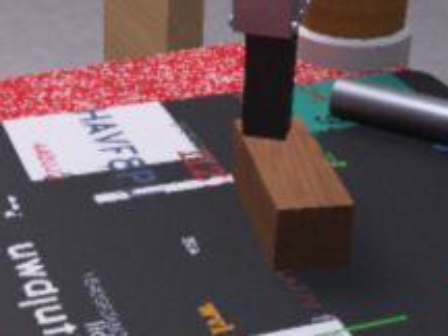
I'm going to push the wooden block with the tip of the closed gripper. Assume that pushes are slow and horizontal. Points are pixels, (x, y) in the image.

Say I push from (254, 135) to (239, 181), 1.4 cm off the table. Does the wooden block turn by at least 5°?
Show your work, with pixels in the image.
In the image, it goes mostly down.
The center of mass is at (287, 189). Projected to the push's height, it's at (287, 195).
The push's line passes left of the center of mass.
Pushing down, left of the center of mass, turns it counterclockwise.
Answer: Yes
